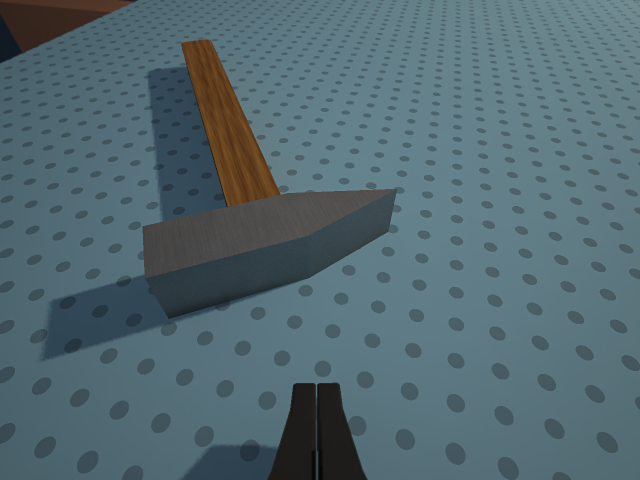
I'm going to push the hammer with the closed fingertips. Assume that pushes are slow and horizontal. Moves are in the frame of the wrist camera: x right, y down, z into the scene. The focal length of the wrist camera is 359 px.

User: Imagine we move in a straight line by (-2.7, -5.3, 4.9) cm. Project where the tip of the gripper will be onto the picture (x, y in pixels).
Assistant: (259, 244)

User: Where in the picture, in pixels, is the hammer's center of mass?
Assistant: (253, 222)

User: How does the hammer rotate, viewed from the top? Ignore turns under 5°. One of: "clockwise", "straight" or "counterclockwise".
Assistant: straight
